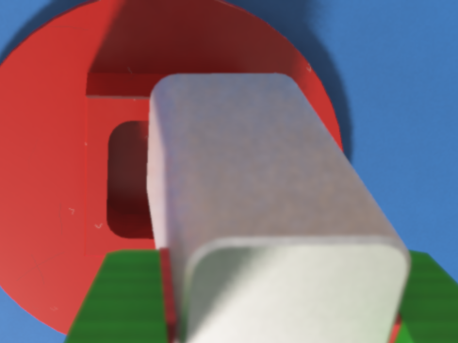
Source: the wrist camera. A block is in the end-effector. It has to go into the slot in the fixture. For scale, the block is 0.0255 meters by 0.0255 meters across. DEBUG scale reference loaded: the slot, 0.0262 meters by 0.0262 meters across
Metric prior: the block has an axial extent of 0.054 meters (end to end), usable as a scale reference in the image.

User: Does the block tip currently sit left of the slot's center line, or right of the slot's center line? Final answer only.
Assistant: right

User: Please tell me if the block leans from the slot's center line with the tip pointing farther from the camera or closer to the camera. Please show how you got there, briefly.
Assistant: Tip at [219, 142]
50 mm back along its center line: [282, 313]
If it were straight, that would be at [277, 277]
The difference has a component of 37.5 px farther from the camera
At about 7.03 px/mm, that's 37.5 / 7.03 = 5.3 mm
Its back end leans asin(5.3 / 50) = 6° that way, so its tip points closer to the camera
Final answer: closer

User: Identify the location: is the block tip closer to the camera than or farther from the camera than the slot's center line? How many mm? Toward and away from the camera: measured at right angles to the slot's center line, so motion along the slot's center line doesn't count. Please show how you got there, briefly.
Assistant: Tip at [219, 142], slot at [169, 182]
Gap along the axis ≈ 18.4 mm
Pushed straight in, it lands at [207, 113]
Its miss has a component of 54.5 px closer to the camera
Scale that way ≈ 4.65 px/mm
Offset = 54.5 / 4.65 = 11.7 mm
Final answer: closer, 11.7 mm

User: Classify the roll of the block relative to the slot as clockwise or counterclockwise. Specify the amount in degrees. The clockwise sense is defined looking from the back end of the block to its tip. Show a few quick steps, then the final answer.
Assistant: Across its tip, its midline runs from [152, 143] to [287, 142]
Matched to the slot, that would run from [152, 142] to [287, 143]
So it's rolled about 1° counterclockwise
Final answer: counterclockwise, 1°

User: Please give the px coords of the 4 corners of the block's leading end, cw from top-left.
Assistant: [154, 76], [297, 75], [278, 201], [149, 203]

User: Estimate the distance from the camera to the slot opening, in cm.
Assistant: 15.7 cm

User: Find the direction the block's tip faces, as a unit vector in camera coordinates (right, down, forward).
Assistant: [-0.03, -0.57, 0.82]

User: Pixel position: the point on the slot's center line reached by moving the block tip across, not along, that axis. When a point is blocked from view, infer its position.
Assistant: [177, 218]

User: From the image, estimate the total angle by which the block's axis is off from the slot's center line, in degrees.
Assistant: 6°
